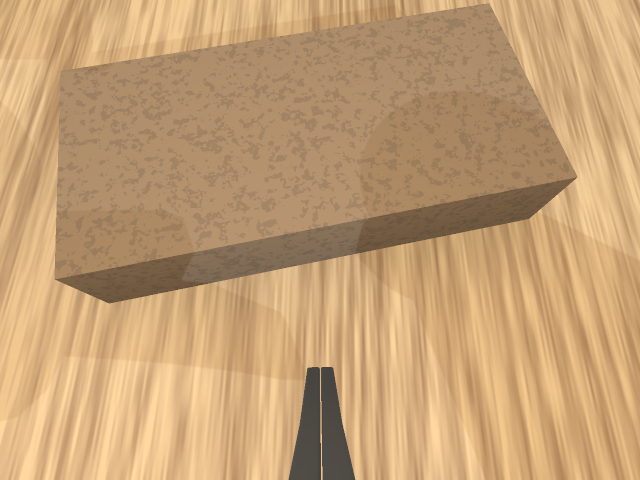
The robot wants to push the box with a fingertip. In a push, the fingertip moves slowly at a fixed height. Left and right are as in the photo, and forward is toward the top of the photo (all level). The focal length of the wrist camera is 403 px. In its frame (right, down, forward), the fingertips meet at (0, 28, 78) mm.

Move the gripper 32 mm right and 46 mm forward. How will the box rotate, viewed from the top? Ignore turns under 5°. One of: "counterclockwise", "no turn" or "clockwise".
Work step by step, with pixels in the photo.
The push goes from (320, 385) to (453, 176).
In the photo, it goes mostly up.
The center of mass is at (305, 148). Projected to the push's height, it's at (305, 153).
The push's line passes right of the center of mass.
Pushing up, right of the center of mass, turns it counterclockwise.
Answer: counterclockwise
